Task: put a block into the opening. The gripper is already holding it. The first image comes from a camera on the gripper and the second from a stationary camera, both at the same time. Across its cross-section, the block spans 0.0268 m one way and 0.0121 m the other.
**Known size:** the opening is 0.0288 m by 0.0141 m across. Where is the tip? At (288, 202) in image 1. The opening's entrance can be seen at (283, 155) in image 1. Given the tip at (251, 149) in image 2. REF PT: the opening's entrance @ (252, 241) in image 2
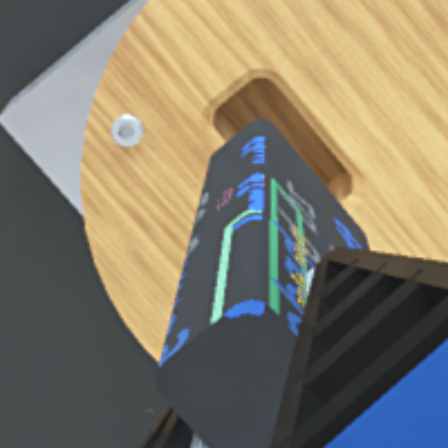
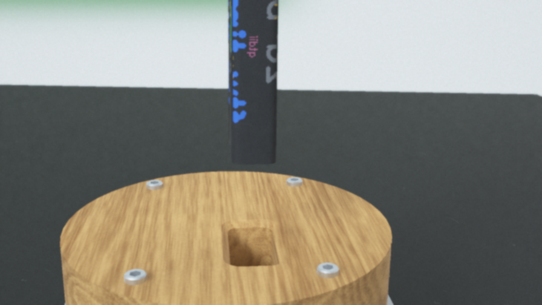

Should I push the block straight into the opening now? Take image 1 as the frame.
Yes. It's lined up and straight, so guide it straight in.

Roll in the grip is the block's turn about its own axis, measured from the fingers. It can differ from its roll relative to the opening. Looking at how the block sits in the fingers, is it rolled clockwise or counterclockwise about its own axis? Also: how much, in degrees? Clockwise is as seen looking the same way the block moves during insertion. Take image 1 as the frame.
clockwise, 4.6 deg
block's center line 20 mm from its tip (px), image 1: (291, 248)
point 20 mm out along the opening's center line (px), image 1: (285, 187)
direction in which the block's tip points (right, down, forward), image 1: [0.00, -0.17, 0.99]
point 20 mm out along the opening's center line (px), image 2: (252, 178)
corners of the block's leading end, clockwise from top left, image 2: (228, 136), (267, 136), (276, 164), (231, 164)
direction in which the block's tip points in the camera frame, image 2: [-0.01, 0.95, 0.30]
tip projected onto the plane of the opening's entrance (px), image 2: (250, 241)
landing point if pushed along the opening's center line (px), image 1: (285, 153)
